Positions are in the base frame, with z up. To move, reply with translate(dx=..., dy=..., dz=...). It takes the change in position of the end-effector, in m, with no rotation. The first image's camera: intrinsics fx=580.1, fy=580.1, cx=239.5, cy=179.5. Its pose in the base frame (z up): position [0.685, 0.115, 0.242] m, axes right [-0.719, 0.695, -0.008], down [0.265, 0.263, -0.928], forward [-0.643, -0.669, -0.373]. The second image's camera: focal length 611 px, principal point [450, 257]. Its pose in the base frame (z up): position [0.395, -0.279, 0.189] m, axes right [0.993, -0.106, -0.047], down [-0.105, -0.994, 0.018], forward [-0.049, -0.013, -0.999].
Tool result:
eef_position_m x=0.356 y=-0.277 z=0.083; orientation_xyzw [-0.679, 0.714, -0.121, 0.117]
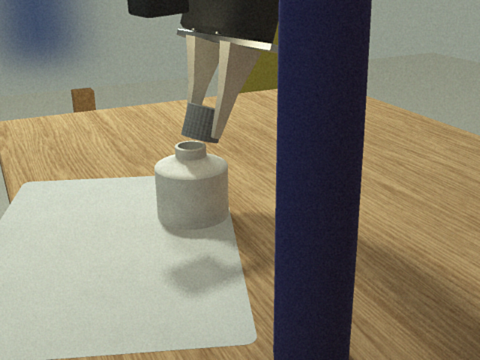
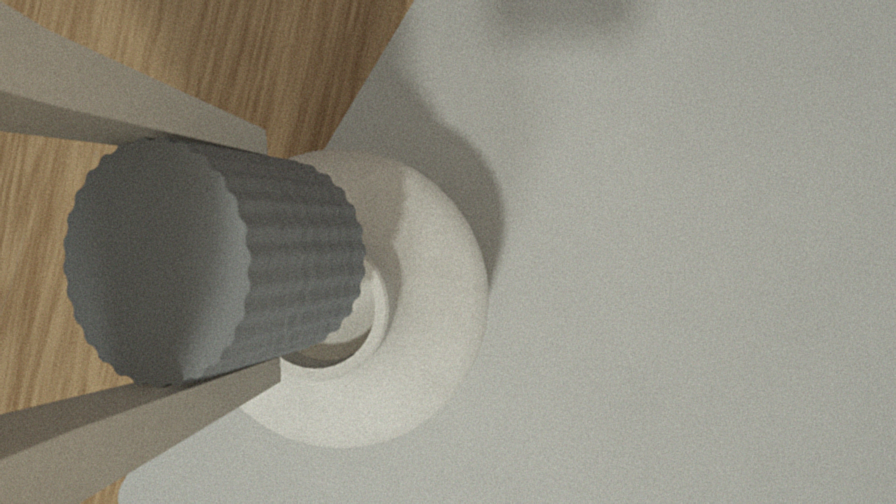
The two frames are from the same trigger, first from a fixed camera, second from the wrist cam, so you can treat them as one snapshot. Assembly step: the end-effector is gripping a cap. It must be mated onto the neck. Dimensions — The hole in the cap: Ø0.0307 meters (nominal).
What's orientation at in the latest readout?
[-0.679, 0.714, -0.121, 0.117]
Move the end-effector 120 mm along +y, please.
translate(dx=0.000, dy=0.120, dz=0.000)
